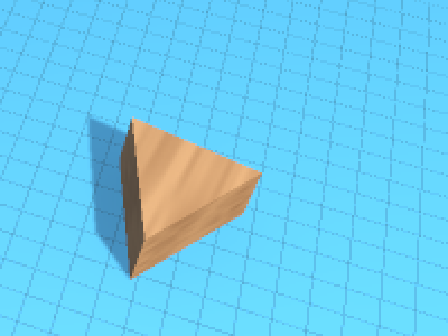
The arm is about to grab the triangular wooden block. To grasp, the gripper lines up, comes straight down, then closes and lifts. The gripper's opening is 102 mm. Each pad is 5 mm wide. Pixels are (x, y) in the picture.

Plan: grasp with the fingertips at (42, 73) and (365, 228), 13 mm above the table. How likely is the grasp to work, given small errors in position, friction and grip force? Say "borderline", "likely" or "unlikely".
unlikely
